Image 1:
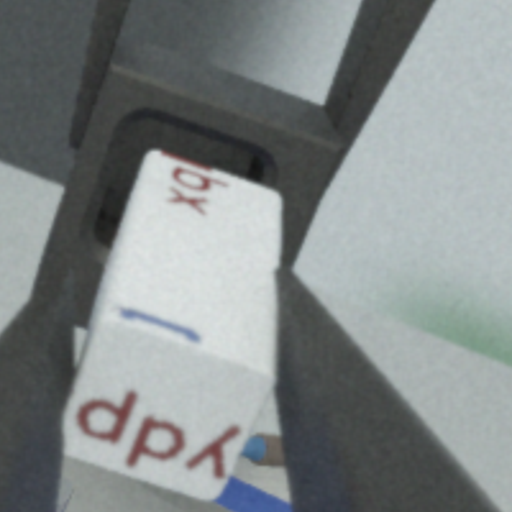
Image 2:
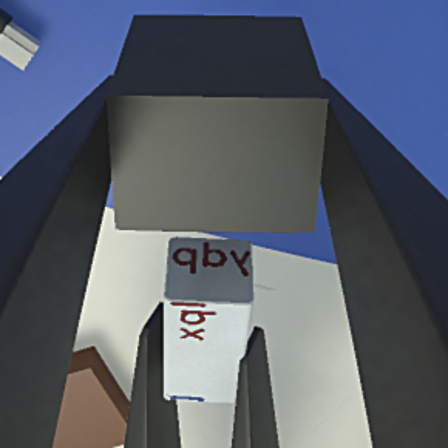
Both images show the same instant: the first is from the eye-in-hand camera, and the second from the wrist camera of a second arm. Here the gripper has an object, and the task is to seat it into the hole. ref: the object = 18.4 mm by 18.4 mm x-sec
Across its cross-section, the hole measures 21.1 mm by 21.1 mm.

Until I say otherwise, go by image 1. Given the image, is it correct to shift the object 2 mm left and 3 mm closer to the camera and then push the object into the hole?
No. That move goes the wrong way. Swing the object's rear end 6° right and 8° closer to the camera, pivoting on its leading end. Shift the object 2 mm left and 3 mm farther from the camera. Then slide it straight in.

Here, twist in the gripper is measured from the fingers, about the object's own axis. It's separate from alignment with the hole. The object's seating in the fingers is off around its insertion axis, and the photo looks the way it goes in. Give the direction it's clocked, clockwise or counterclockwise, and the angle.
clockwise, 19°

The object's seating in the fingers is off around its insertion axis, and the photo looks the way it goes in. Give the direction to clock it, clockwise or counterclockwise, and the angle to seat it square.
counterclockwise, 19°
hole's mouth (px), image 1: (178, 205)
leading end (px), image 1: (193, 229)
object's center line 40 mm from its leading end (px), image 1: (162, 410)
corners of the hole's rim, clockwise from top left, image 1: (133, 115), (270, 163), (220, 290), (87, 245)
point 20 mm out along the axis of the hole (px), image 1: (178, 252)
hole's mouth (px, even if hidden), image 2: (206, 185)
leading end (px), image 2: (209, 268)
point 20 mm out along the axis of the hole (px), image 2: (205, 262)
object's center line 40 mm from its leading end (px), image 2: (201, 370)
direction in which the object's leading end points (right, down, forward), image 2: [0.05, -0.83, -0.55]
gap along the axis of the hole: 19 mm
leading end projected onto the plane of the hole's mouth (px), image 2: (210, 194)
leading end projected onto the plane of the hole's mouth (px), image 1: (191, 187)

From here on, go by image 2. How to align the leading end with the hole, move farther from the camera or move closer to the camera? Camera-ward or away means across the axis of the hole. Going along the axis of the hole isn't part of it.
farther
